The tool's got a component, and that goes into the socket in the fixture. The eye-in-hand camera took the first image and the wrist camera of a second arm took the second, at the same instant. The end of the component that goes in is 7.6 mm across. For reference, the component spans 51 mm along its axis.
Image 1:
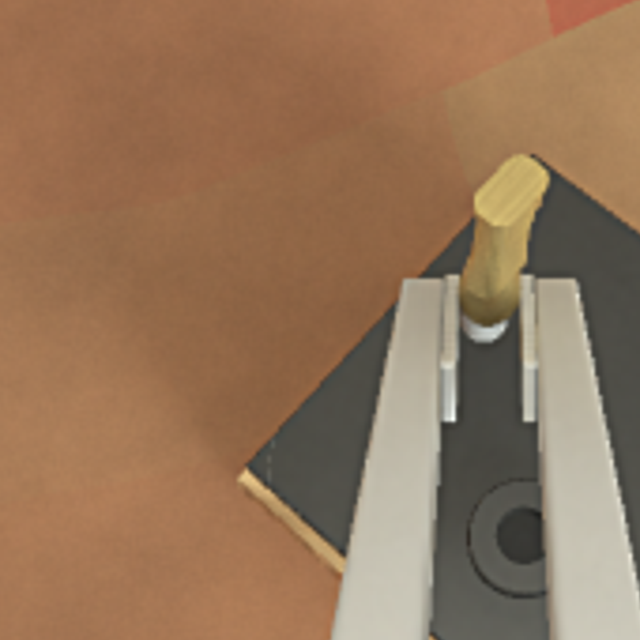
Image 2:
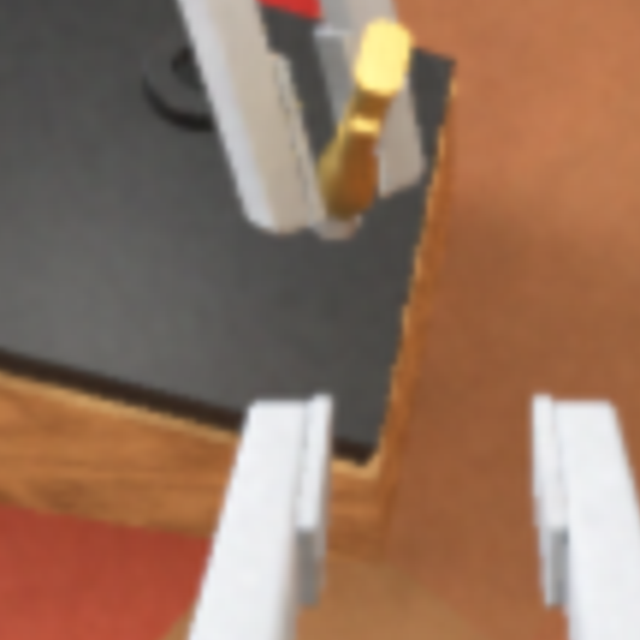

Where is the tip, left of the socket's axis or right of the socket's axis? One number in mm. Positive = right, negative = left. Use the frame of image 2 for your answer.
27.9
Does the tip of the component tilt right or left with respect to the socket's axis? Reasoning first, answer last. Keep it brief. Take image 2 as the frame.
Tip at [333, 221]
50 mm back along its center line: [382, 61]
If it were straight, that would be at [406, 51]
The difference has a component of 20.3 px left
At about 7.54 px/mm, that's 20.3 / 7.54 = 2.7 mm
Its back end leans asin(2.7 / 50) = 3° that way, so its tip points right
=> right
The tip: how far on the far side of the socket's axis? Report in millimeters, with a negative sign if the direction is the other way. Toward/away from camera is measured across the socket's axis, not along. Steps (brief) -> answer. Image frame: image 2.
Tip at [333, 221], socket at [199, 68]
Gap along the axis ≈ 2.1 mm
Pushed straight in, it lands at [330, 227]
Its miss has a component of 108.5 px toward the camera
Scale that way ≈ 5.39 px/mm
Offset = 108.5 / 5.39 = 20.1 mm
=> -20.1
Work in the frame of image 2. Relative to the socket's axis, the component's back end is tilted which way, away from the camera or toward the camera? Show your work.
Tip at [333, 221]
50 mm back along its center line: [382, 61]
If it were straight, that would be at [406, 51]
The difference has a component of 16.6 px toward the camera
At about 6.28 px/mm, that's 16.6 / 6.28 = 2.6 mm
Its back end leans asin(2.6 / 50) = 3° that way, so its tip points away from the camera
=> toward
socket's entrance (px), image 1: [524, 535]
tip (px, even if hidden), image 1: [482, 321]
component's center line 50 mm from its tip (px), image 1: [510, 194]
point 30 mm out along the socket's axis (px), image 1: [529, 497]
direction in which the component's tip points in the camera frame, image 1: [-0.08, 0.42, 0.91]
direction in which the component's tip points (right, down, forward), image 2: [-0.18, 0.39, 0.90]
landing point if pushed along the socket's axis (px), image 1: [483, 325]
